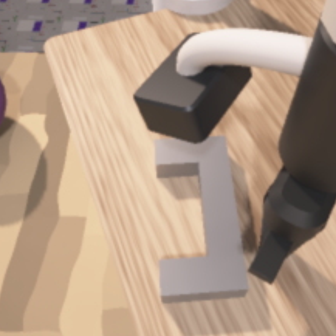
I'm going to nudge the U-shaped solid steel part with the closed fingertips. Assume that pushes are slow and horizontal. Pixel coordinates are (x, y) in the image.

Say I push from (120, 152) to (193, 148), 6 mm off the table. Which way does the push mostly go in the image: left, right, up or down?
right

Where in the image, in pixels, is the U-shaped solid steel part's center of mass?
(205, 212)

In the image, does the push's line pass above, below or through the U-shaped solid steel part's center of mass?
Above it

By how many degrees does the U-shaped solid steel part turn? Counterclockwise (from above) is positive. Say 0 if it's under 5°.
-23
